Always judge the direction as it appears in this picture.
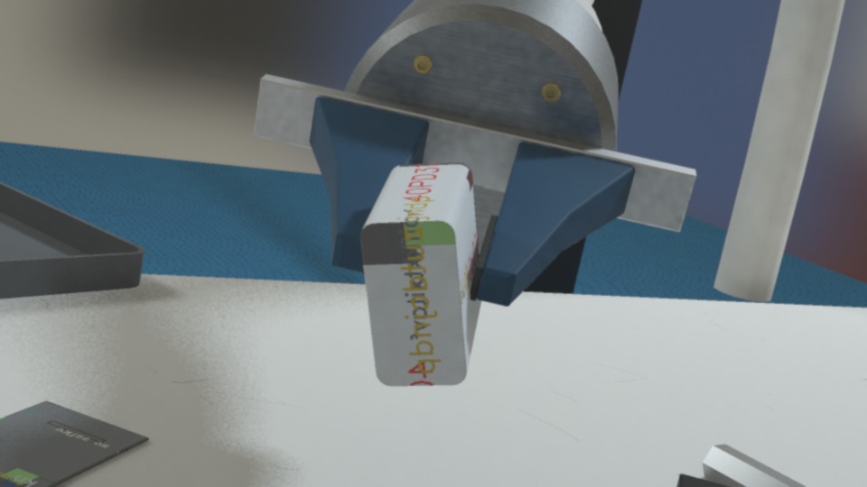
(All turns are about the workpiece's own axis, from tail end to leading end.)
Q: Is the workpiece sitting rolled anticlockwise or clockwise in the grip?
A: anticlockwise
